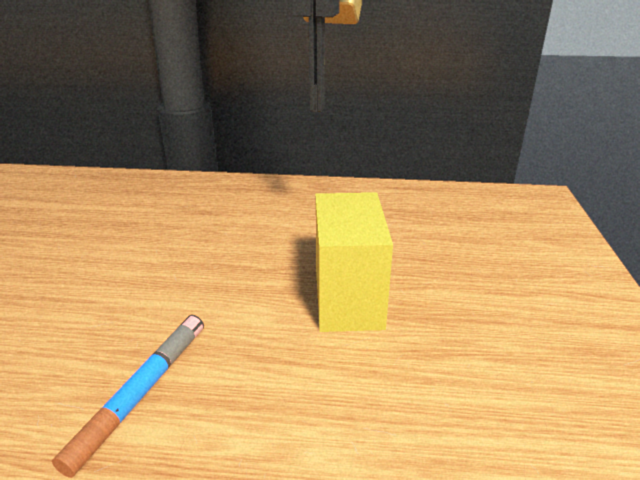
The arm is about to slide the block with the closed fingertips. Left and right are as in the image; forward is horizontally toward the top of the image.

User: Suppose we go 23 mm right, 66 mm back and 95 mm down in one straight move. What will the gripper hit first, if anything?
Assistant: The block
